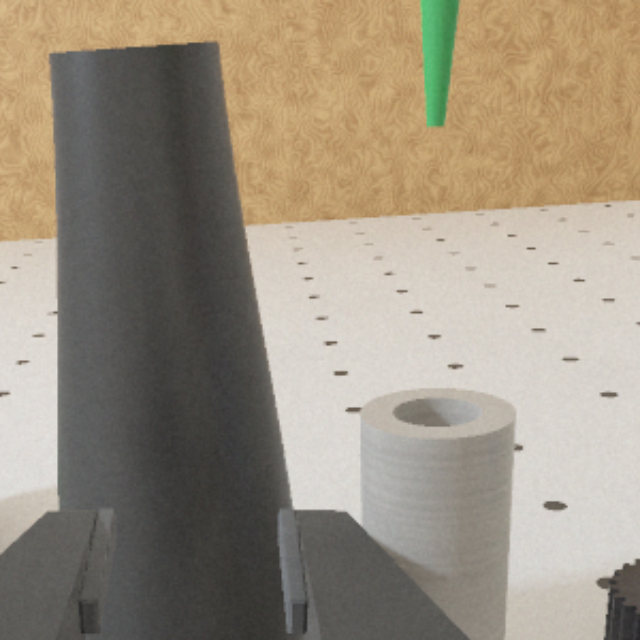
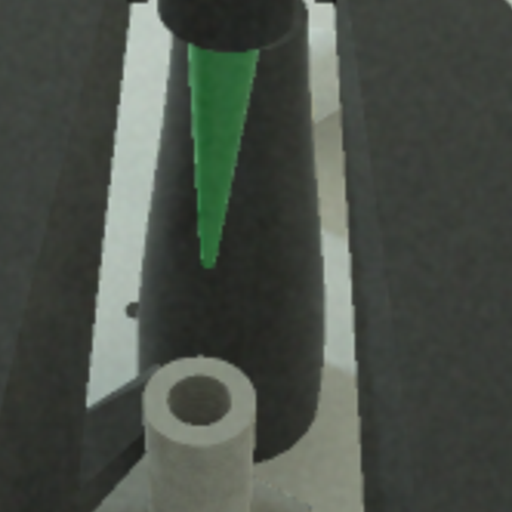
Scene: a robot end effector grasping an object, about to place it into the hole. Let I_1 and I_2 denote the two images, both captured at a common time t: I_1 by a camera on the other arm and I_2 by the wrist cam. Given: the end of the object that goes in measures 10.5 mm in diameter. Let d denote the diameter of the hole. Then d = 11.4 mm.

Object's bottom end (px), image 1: (435, 126)
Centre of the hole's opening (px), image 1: (437, 411)
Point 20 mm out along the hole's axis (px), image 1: (439, 257)
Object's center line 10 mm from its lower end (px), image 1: (438, 34)
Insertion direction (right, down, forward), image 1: [0.06, 0.92, 0.40]
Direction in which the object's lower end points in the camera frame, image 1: [0.04, 0.93, 0.37]
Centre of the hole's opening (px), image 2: (199, 400)
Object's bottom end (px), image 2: (208, 263)
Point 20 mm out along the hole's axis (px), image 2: (199, 330)
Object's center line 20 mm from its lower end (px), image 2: (214, 172)
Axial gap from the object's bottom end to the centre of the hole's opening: 35.1 mm
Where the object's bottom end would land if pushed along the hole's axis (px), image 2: (207, 393)
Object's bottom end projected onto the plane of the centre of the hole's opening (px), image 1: (431, 406)

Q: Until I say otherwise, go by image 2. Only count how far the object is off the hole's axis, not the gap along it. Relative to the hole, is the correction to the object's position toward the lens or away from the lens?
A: Toward the lens

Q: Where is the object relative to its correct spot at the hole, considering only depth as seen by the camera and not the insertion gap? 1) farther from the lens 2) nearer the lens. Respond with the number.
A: 1

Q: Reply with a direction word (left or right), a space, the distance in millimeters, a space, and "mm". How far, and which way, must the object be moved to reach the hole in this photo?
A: left 1.3 mm

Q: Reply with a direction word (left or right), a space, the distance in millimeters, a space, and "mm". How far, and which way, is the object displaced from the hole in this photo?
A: right 1.3 mm

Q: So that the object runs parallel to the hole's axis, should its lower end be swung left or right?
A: Right

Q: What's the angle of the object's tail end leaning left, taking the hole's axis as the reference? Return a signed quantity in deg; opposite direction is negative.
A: -2
